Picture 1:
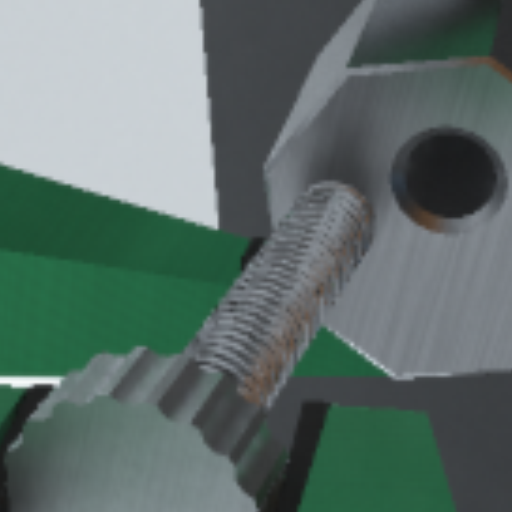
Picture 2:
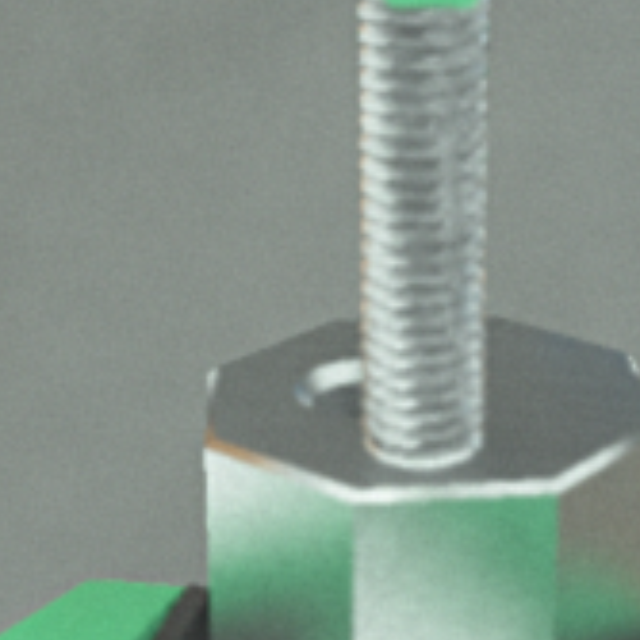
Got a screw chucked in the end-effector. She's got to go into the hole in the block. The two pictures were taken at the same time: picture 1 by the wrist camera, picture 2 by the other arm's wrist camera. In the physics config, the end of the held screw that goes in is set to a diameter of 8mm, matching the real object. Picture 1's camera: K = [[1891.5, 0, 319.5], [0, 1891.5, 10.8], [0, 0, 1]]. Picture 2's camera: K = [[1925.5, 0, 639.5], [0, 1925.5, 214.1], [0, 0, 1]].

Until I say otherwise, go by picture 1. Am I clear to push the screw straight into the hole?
Not yet. Swing the screw's rear end 7° to the right and 2° toward the viewer, pivoting on its tip. Shift the screw 8.6 mm to the right and 6.8 mm toward the viewer. Then slide it straight in.
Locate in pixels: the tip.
[336, 219]
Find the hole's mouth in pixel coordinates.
[448, 181]
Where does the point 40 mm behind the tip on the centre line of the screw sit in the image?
[176, 451]
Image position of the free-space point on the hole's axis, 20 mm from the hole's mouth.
[422, 283]
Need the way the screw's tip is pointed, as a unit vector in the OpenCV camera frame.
[0.29, -0.32, 0.90]
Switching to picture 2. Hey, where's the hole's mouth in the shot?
[371, 387]
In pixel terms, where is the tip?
[423, 440]
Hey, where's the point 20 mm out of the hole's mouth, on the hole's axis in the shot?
[370, 113]
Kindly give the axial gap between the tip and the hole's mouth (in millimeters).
0.6 mm
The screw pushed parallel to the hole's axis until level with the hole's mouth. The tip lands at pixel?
[423, 448]
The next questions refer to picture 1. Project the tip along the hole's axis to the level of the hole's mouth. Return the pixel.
[337, 217]
